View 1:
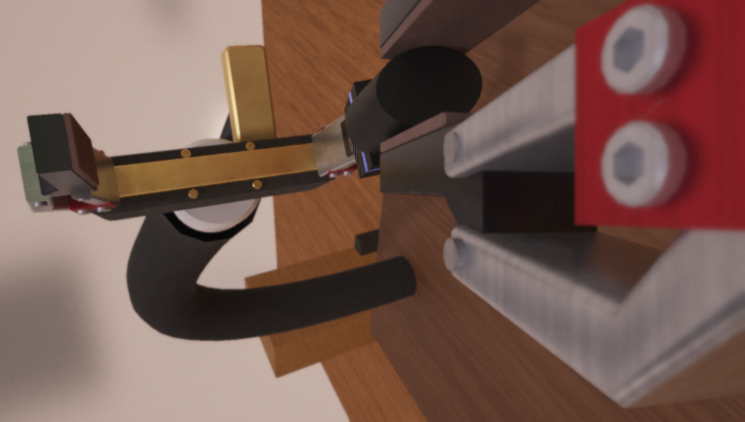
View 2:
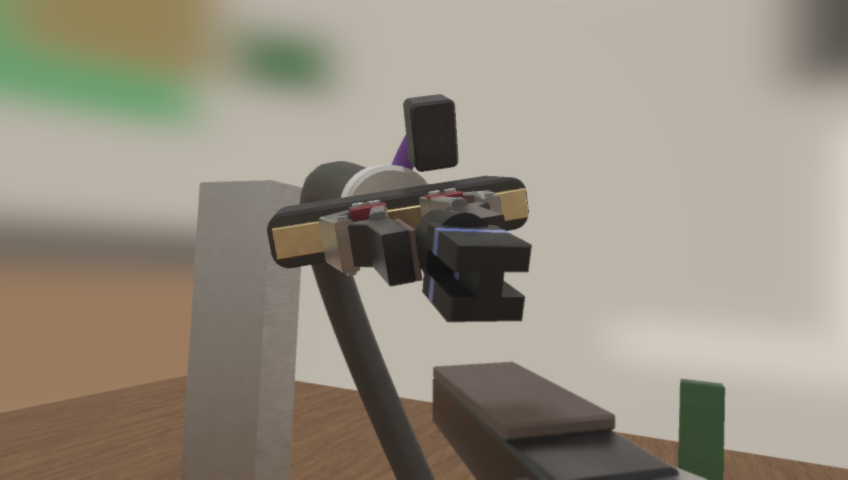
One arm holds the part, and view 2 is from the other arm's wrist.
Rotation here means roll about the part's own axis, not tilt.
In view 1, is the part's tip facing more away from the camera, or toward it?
Away
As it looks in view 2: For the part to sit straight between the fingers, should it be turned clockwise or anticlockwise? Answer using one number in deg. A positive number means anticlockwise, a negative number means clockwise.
12
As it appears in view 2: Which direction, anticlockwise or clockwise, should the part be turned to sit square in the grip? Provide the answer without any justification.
Anticlockwise
